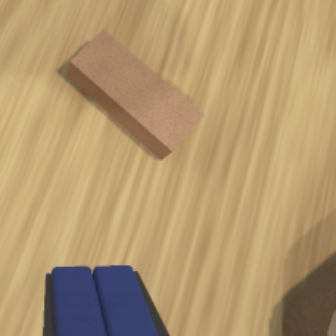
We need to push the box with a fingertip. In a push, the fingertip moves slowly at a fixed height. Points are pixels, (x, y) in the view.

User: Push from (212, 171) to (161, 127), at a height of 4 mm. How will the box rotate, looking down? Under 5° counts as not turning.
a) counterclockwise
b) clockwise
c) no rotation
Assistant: c
